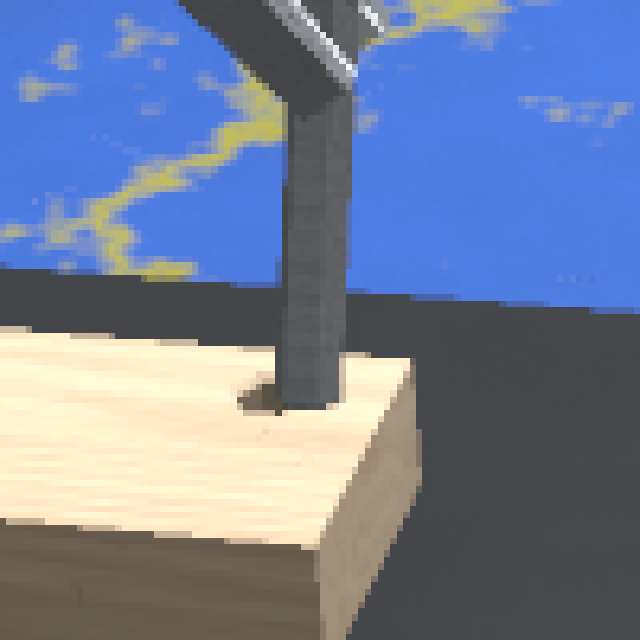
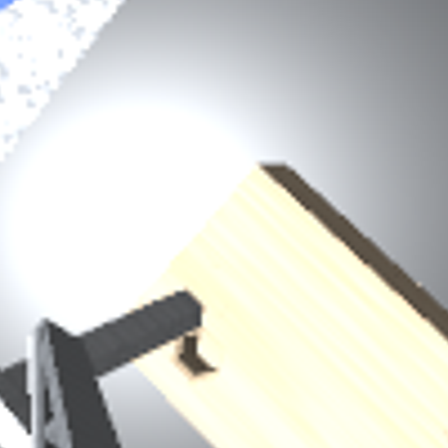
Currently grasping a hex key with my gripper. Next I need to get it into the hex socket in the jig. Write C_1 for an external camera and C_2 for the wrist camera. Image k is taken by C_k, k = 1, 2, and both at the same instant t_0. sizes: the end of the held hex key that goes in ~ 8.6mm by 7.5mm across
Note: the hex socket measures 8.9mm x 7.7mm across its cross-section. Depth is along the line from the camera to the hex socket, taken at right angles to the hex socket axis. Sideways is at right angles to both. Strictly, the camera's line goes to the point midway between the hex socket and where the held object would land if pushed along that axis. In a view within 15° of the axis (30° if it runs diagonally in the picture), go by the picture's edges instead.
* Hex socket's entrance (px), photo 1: (269, 393)
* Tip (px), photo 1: (307, 402)
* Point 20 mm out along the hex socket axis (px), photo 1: (254, 253)
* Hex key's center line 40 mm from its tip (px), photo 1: (321, 86)
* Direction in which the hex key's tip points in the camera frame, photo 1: [-0.05, 0.94, 0.35]
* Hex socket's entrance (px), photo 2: (198, 354)
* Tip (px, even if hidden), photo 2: (186, 309)
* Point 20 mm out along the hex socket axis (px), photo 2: (158, 373)
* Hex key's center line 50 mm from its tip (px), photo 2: (10, 393)
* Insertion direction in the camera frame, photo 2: [0.50, -0.10, 0.86]
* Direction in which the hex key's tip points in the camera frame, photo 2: [0.66, -0.23, 0.71]
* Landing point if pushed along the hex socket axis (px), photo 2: (191, 307)
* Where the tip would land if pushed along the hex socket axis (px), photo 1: (309, 420)
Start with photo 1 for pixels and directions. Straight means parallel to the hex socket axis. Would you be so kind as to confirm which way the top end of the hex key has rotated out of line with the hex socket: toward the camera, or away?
Away
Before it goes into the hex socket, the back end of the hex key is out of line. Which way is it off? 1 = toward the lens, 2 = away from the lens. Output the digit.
2
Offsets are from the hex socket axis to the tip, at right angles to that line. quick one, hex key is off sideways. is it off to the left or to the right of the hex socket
to the right
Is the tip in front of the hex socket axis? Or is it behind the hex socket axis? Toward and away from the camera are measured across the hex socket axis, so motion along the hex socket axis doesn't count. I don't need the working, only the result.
In front
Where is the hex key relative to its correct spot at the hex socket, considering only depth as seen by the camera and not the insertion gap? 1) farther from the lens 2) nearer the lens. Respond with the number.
2
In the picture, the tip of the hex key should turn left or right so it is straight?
right
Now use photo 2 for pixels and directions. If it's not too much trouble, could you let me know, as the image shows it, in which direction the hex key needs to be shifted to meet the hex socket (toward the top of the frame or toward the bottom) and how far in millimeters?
Toward the bottom of the frame, 8.6 mm
